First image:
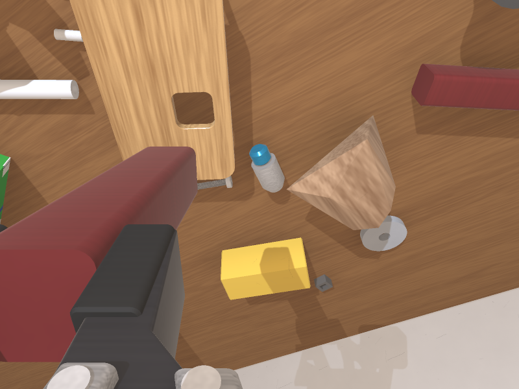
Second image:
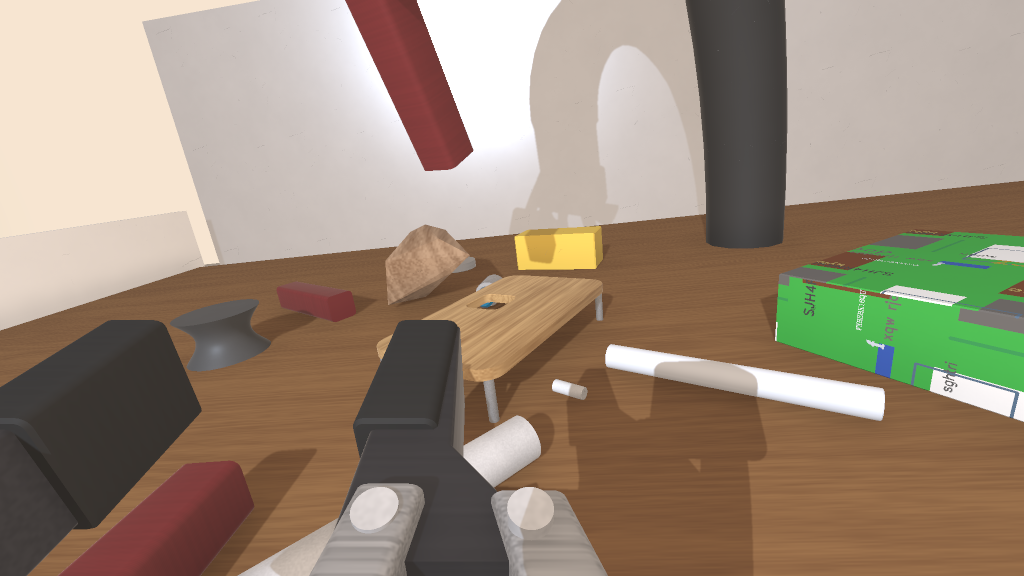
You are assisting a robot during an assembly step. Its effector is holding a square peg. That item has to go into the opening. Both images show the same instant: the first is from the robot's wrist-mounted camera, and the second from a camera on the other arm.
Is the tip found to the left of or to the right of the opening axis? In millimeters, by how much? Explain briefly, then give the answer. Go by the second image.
Tip at (449, 160), opening at (491, 301)
Gap along the axis ≈ 94.3 mm
Pushed straight in, it lands at (472, 311)
Its miss has a component of 20.3 px to the left
Scale that way ≈ 1.51 px/mm
Offset = 20.3 / 1.51 = 13.4 mm
=> left, 13.4 mm
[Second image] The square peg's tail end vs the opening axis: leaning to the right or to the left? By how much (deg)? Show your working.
Tip at (449, 160)
50 mm back along its center line: (411, 70)
If it were straight, that would be at (434, 65)
The difference has a component of 22.3 px to the left
At about 1.9 px/mm, that's 22.3 / 1.9 = 11.7 mm
Its tail end leans asin(11.7 / 50) = 14° that way, so its tip points to the right
=> left, 14°
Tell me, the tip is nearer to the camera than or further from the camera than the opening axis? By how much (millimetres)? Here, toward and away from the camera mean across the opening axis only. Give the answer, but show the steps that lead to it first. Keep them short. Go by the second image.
The second image: tip at (449, 160), opening at (491, 301)
The first image: tip at (170, 172), opening at (193, 111)
Let g be the gap along the axis, d the offset away from the second image's camera, and s the offset to the right in the second image
s ≈ -13.4 mm
In the second image it looks 84.9 mm out along the axis: 0.95 g + 0.31 d + 0.01 s = 84.9
In the first image it looks -5.1 mm across the axis (right is positive): 0.84 d - 0.55 s = -5.1
Solving: g = 94.4 mm, d = -14.8 mm
=> nearer, 14.8 mm
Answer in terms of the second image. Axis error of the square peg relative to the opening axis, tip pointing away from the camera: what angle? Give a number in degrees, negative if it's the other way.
20
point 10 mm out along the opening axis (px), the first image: (192, 118)
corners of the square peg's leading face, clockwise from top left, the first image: (141, 146), (195, 146), (198, 197), (146, 197)
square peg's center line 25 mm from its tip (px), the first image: (155, 187)
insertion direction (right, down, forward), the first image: [-0.05, -0.66, 0.75]
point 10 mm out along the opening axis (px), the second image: (489, 287)
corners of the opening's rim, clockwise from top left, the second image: (463, 306), (487, 293), (518, 296), (496, 310)
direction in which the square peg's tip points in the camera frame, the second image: [0.30, 0.74, 0.60]
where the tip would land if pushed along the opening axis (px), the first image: (190, 83)
